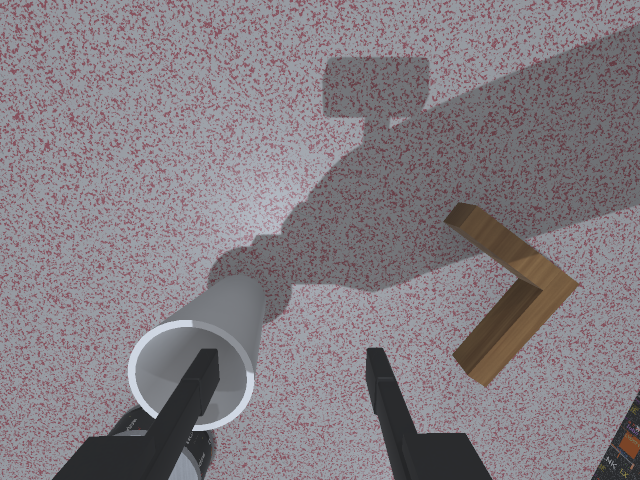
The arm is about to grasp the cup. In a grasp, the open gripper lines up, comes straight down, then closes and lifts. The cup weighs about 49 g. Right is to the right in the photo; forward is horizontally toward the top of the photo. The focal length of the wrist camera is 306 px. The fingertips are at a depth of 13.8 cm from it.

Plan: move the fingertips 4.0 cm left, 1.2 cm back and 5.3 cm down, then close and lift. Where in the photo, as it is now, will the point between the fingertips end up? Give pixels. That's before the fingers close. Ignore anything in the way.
[235, 330]

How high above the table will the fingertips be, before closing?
4.8 cm

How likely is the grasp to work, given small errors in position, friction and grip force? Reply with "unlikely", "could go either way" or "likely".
unlikely
